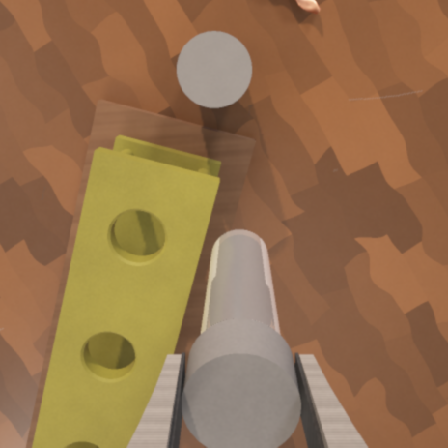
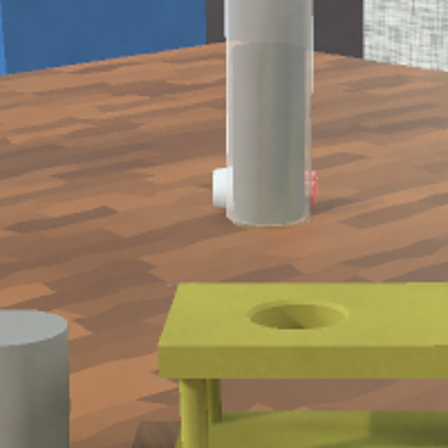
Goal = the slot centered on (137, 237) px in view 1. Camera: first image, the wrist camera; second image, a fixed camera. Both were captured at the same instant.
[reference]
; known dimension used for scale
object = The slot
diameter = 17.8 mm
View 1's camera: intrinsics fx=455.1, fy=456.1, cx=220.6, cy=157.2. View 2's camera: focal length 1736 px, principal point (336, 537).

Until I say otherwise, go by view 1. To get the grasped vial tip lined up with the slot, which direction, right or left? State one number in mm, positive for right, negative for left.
-32

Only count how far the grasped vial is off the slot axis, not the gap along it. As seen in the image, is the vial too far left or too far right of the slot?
Too far right

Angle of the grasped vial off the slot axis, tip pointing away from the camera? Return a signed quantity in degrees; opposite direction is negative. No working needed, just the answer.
-1.3
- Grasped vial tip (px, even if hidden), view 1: (239, 254)
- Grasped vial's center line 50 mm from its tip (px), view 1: (240, 363)
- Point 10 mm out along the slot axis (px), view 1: (130, 249)
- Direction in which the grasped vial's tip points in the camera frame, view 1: [0.04, -0.21, 0.98]
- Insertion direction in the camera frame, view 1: [0.02, -0.19, 0.98]
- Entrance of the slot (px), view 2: (298, 313)
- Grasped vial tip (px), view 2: (268, 220)
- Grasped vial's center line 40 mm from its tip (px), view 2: (269, 16)
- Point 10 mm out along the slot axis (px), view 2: (297, 262)
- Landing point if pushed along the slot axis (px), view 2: (270, 267)
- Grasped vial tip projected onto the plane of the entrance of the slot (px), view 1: (239, 242)

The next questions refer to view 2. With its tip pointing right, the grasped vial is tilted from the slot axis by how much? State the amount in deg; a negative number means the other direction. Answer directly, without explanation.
-1.3

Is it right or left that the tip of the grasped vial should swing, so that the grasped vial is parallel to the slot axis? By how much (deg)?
Right, 1.3°
